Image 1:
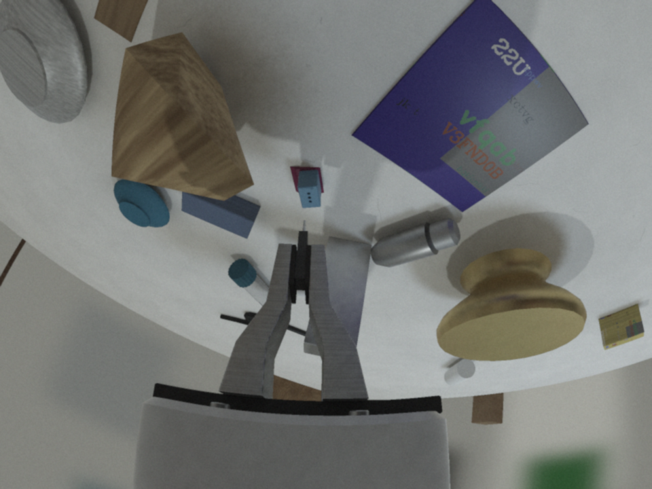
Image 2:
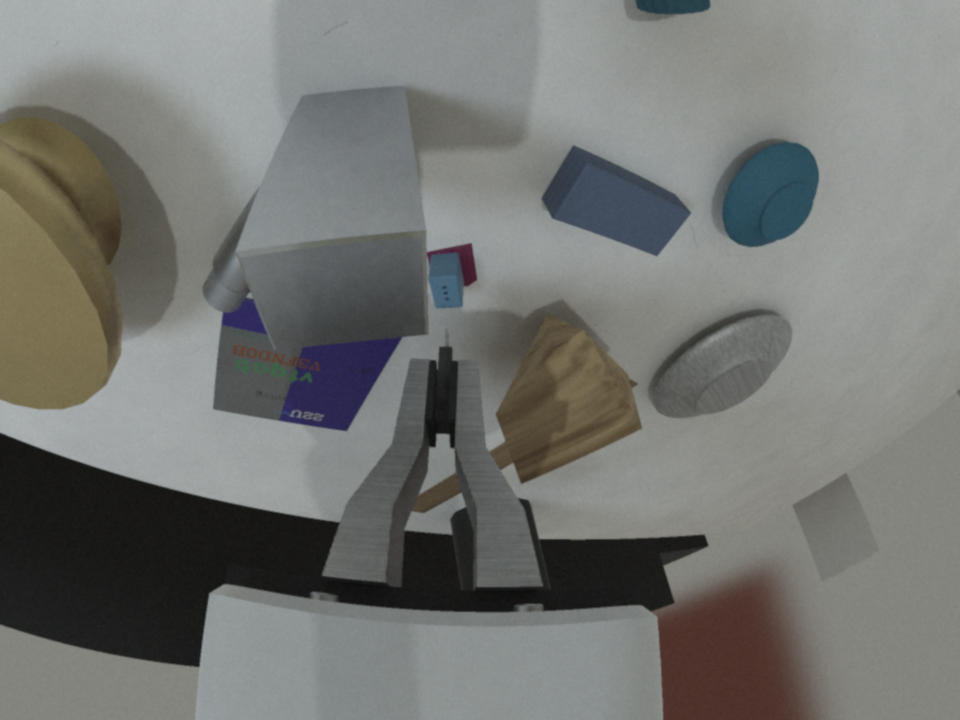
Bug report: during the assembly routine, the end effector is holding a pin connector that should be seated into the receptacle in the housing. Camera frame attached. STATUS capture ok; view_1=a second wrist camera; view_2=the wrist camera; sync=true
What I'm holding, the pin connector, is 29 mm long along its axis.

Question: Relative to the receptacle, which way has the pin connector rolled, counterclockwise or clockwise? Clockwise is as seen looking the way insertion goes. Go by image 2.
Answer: Clockwise
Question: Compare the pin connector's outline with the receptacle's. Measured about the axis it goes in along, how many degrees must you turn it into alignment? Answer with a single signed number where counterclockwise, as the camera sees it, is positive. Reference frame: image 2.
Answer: +8 degrees
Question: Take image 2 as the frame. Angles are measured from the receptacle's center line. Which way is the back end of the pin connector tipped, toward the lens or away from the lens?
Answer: Away from the lens
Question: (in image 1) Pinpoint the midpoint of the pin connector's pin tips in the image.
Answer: [304, 225]
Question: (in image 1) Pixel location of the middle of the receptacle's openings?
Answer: [309, 197]
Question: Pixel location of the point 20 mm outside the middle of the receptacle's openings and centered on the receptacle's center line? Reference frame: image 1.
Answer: [307, 232]
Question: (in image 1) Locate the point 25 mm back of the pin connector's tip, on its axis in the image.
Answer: [300, 275]
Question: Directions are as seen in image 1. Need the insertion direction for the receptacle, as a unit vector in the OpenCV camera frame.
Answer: [0.01, -0.80, 0.60]
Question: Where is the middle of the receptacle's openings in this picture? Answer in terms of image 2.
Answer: [445, 293]
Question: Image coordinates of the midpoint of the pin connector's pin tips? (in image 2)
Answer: [447, 335]
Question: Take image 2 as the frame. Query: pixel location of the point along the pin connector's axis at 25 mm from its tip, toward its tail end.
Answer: [443, 413]
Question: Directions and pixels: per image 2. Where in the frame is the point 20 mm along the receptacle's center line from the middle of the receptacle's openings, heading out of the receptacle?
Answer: [441, 344]
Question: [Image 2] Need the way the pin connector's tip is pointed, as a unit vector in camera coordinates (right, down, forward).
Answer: [0.00, -0.82, 0.57]
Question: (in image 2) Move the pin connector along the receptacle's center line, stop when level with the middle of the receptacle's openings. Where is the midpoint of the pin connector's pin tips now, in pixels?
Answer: [450, 294]
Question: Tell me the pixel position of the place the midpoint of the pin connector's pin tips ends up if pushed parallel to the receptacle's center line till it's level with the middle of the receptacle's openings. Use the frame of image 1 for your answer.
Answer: [306, 197]
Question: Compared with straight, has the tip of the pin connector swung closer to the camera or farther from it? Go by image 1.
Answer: farther
